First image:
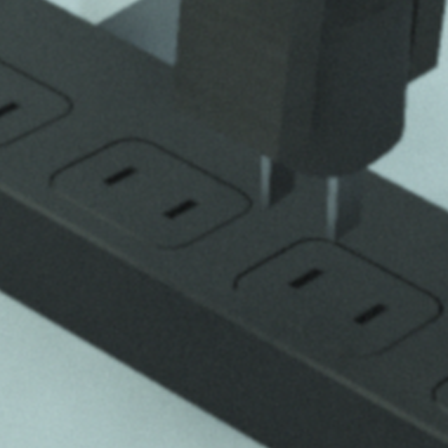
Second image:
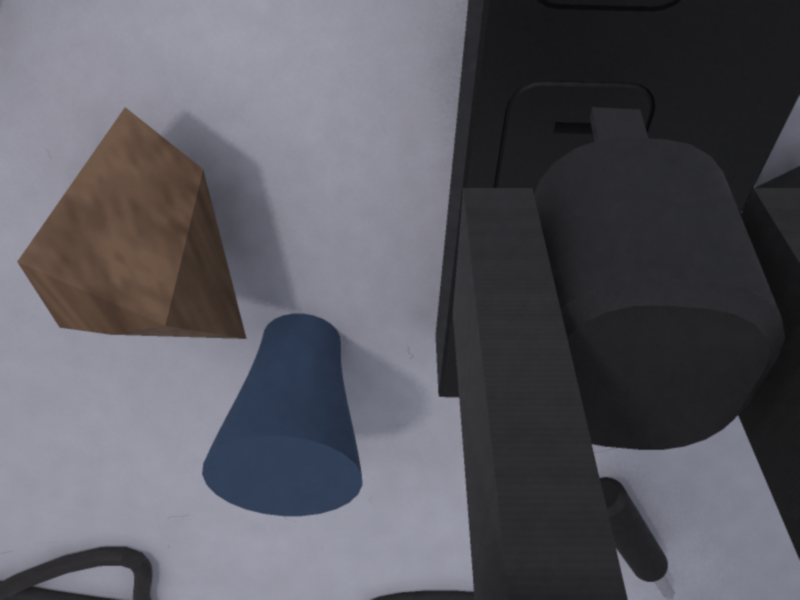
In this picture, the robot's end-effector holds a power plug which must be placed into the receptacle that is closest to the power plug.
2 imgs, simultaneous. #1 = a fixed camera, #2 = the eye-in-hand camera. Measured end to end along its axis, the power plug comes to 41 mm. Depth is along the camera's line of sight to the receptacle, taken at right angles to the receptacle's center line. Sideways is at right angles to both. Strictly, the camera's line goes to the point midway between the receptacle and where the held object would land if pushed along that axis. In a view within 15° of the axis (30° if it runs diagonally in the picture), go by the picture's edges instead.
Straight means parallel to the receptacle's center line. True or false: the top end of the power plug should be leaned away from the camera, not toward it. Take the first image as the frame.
True

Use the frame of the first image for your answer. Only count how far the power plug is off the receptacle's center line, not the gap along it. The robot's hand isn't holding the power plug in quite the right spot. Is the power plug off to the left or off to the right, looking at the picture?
It's off to the left.

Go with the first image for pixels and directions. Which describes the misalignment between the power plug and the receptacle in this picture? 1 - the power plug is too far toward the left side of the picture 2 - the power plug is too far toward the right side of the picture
1

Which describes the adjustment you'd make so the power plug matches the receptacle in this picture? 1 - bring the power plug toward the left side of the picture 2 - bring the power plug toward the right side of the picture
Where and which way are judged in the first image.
2

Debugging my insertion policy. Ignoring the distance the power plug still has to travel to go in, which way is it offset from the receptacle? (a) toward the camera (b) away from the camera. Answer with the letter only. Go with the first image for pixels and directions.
b

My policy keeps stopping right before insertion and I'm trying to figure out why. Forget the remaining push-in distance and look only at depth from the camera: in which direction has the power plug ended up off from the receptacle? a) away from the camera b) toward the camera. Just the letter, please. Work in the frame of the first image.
a

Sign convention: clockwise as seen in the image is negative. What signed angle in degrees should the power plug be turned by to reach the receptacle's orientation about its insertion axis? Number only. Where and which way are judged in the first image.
-2

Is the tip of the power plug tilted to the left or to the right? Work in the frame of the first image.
The tip is tilted to the right.

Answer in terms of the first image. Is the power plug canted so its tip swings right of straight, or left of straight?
Right

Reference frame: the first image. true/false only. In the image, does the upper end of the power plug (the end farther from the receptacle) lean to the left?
true
